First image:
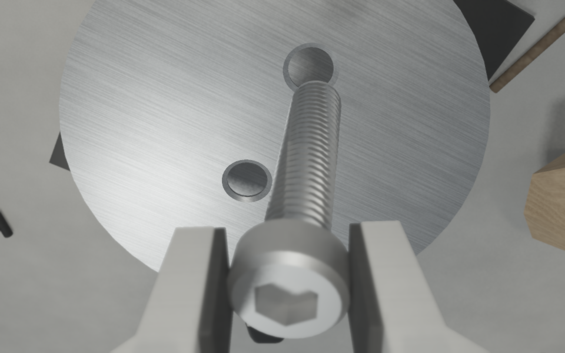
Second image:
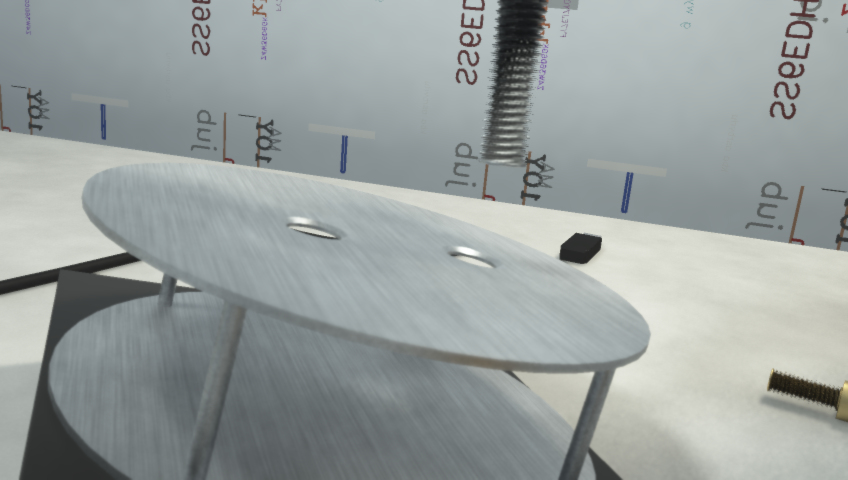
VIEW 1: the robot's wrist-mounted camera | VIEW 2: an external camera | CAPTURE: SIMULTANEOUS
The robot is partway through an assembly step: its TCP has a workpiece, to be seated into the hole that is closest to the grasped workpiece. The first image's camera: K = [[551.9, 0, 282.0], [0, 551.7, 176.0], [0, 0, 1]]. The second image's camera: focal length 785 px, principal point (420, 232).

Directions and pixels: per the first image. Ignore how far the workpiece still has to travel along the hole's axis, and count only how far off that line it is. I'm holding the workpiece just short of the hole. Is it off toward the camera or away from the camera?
It's off toward the camera.

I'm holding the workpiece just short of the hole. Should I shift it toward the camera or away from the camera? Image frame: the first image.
I should shift it away from the camera.

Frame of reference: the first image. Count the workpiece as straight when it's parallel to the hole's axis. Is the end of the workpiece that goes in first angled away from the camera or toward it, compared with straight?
toward

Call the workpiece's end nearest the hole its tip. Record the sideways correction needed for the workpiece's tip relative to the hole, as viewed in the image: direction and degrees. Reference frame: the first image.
Left, 8°

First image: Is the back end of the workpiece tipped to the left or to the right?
left

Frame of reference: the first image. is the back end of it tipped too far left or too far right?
left
